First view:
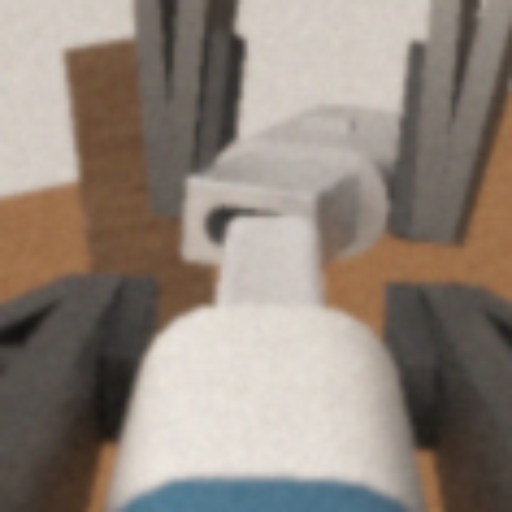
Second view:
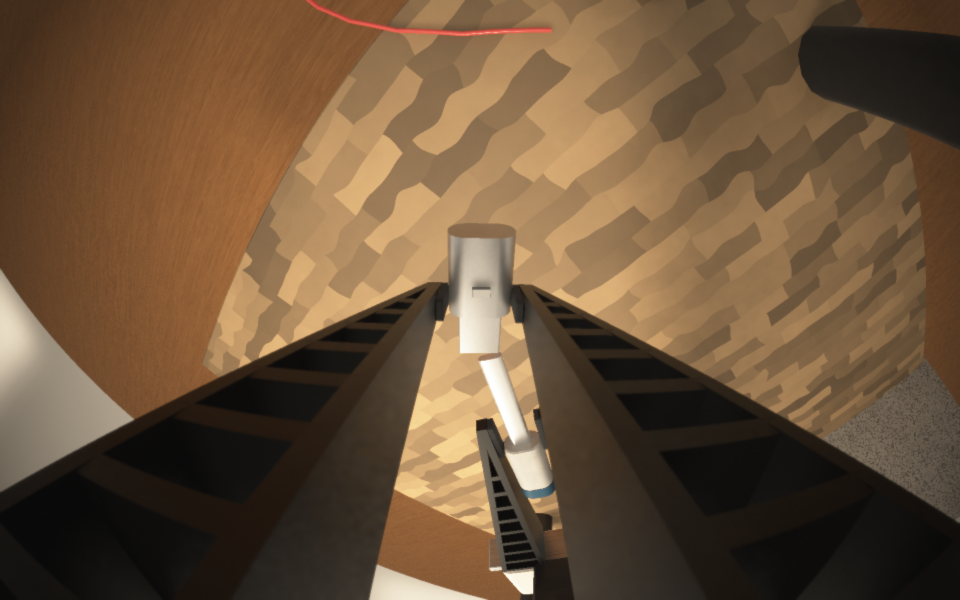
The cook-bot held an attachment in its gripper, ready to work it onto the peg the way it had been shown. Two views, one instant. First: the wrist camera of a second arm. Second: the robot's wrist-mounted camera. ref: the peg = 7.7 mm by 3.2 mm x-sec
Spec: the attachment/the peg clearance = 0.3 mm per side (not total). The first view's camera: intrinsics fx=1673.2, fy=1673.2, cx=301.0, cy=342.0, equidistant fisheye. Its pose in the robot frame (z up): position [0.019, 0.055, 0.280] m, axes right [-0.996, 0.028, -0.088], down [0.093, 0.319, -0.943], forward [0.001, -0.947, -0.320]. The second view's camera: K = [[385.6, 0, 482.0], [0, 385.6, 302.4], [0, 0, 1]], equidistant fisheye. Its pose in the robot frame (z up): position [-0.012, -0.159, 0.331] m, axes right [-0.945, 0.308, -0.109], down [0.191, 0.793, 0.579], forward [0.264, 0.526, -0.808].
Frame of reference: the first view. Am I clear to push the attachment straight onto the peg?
Not yet. Swing the attachment's rear end 18° to the left, pivoting on its leading end. Roll it 3° clockwise, as seen from its rear end. Move the attachment 2.2 mm to the right. Then guide it straight on.
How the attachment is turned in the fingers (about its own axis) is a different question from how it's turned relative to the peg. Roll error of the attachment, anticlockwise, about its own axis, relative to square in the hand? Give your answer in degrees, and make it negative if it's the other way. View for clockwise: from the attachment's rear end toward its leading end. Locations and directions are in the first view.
3
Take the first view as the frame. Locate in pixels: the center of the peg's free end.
[272, 235]
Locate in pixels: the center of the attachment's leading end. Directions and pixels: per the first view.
[247, 229]
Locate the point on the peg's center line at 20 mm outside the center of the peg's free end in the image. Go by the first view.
[273, 192]
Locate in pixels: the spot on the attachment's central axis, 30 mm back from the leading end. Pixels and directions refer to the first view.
[344, 168]
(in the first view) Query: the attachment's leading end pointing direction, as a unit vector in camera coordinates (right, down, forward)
[-0.30, 0.27, -0.91]
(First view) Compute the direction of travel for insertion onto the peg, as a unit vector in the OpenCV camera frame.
[0.01, 0.27, -0.96]
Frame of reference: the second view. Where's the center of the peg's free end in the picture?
[489, 356]
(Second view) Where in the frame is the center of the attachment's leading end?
[478, 345]
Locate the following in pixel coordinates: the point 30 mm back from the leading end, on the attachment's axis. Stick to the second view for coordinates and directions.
[481, 257]
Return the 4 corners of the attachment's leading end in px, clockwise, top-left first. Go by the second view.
[459, 338], [497, 338], [499, 353], [458, 353]
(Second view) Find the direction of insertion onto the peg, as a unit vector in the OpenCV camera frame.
[0.29, 0.82, 0.49]
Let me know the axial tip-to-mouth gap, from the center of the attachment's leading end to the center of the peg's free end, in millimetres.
4.7 mm
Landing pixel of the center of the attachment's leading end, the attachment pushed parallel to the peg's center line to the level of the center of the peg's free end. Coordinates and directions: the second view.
[483, 357]
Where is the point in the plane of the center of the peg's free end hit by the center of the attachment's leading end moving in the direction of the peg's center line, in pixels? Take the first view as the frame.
[246, 240]
